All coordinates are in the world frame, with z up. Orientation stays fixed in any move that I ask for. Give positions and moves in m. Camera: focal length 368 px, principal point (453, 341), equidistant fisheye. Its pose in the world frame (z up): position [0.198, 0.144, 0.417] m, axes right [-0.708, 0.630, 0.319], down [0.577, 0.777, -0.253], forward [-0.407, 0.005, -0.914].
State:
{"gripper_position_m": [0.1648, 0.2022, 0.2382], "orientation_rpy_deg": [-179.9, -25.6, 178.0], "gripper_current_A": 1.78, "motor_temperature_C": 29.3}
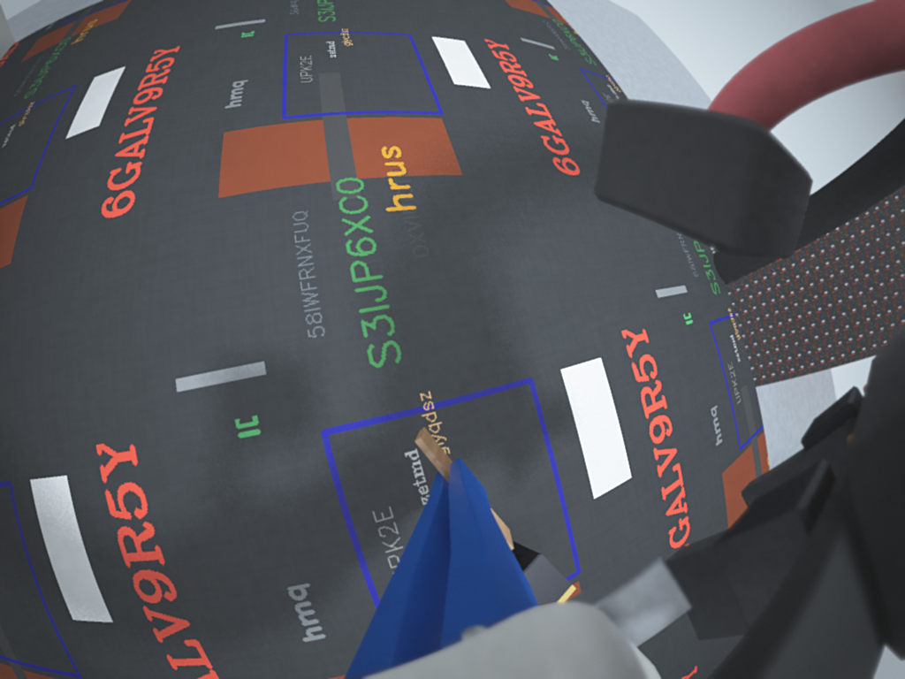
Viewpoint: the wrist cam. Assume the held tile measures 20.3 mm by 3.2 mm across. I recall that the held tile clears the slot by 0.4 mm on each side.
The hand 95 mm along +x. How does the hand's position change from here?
[0.0950, 0.0000, 0.0000]
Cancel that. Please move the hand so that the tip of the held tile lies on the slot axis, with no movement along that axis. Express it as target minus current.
[0.0029, 0.0000, -0.0079]
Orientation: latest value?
[-179.9, -25.6, 178.0]
